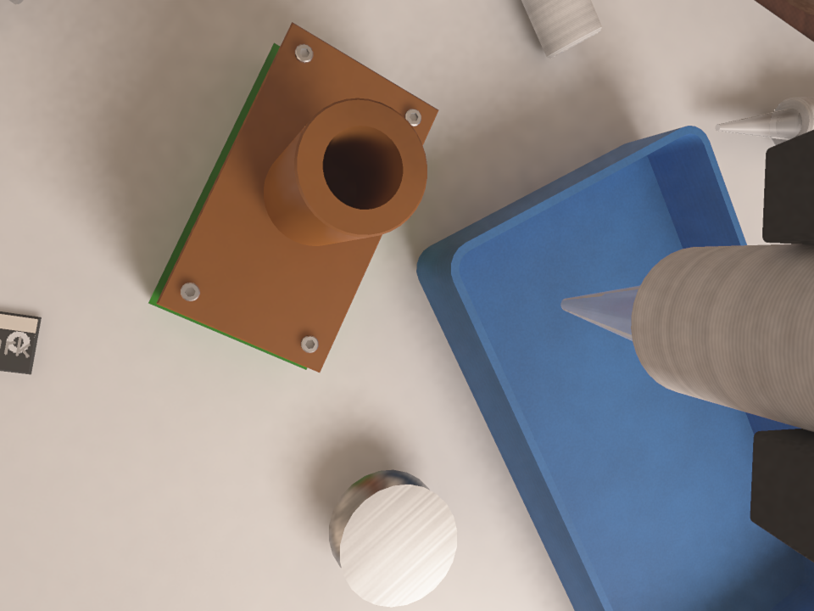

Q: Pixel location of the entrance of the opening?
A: [363, 167]
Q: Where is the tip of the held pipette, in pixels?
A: [566, 304]
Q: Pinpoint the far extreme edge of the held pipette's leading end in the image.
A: [572, 303]
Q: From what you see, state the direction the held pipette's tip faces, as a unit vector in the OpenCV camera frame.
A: [-0.26, -0.06, 0.96]
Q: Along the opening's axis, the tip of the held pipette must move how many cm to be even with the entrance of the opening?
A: 1.1 cm
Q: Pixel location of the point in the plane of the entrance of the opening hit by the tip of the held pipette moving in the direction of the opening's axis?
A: [536, 301]
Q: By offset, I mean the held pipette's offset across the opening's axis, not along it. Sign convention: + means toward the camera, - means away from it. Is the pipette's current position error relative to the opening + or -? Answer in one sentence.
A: The error is -.
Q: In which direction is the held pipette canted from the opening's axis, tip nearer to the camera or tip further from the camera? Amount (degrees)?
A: 4° further
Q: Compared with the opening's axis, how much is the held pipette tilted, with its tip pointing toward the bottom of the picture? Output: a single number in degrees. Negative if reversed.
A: 0
